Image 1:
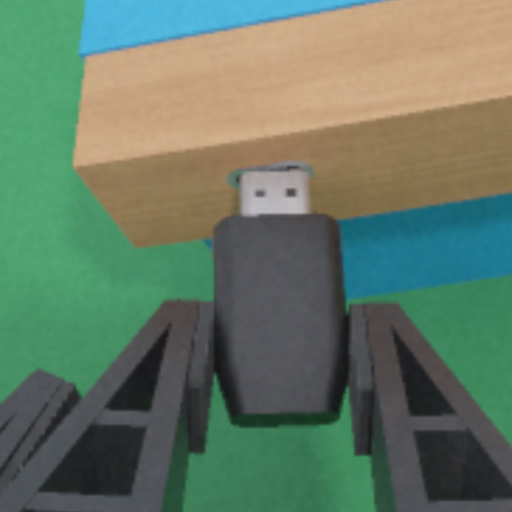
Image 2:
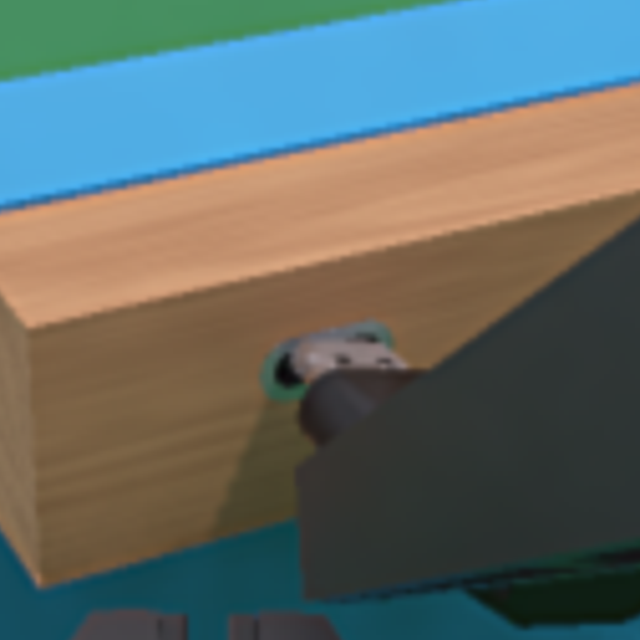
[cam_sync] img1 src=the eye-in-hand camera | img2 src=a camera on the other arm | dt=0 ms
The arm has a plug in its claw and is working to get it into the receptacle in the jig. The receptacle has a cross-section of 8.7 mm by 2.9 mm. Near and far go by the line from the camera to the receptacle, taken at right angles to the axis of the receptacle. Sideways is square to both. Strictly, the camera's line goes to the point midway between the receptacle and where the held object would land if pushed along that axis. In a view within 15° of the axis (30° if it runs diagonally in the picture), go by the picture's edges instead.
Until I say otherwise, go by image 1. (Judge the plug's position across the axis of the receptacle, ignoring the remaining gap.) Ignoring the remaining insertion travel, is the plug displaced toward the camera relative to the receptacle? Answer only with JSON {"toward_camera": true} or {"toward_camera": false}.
{"toward_camera": true}

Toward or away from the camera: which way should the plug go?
Away from the camera

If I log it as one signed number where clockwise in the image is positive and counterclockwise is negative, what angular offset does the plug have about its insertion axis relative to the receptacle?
16°

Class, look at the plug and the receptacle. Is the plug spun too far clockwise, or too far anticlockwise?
clockwise

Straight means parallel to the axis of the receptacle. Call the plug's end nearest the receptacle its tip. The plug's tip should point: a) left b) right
b
